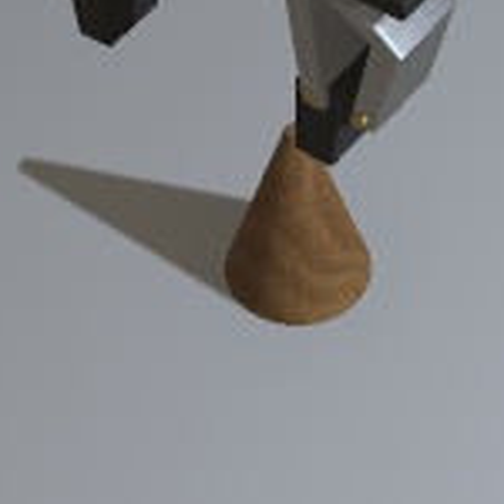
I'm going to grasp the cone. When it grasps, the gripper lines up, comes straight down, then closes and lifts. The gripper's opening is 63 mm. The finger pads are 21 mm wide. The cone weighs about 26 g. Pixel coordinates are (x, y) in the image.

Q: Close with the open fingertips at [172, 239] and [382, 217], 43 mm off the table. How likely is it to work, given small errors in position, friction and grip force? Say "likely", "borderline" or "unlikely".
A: unlikely
